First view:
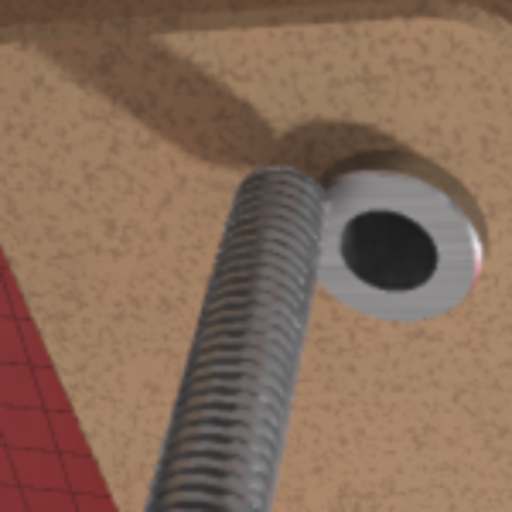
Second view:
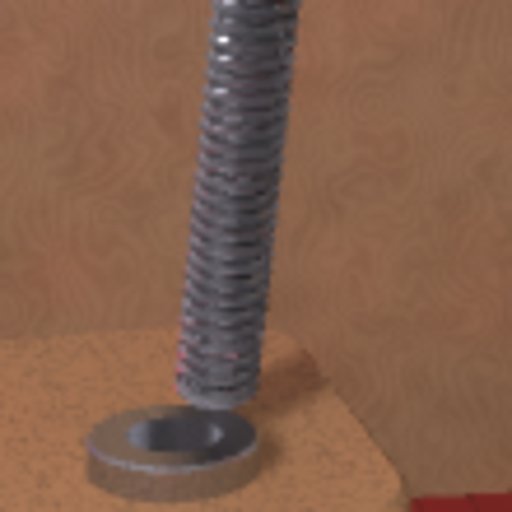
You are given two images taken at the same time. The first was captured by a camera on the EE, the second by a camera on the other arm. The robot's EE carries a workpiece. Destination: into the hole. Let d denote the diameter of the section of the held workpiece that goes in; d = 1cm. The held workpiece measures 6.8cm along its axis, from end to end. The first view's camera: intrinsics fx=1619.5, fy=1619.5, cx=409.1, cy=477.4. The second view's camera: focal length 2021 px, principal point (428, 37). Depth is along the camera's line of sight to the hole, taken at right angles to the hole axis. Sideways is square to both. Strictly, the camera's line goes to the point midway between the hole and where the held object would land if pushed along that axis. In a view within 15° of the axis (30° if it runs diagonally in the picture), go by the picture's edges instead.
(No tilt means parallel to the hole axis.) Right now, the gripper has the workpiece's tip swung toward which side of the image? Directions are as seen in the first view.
Left

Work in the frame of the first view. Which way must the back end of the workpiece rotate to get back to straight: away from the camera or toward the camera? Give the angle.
Away from the camera, 7.3°

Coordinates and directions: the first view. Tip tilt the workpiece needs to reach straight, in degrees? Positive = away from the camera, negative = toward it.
-7.3°

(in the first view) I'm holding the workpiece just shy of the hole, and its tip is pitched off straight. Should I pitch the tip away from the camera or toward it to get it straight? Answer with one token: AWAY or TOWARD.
TOWARD

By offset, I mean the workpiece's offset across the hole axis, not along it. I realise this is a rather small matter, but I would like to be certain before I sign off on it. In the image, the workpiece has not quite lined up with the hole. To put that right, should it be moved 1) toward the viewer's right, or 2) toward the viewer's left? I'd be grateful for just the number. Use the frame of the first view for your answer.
1

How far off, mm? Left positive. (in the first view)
12 mm

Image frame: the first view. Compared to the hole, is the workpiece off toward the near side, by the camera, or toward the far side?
Toward the near side, 1 mm.

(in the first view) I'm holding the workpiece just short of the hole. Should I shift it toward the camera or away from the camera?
I should shift it away from the camera.

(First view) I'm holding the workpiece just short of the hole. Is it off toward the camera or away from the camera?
It's off toward the camera.
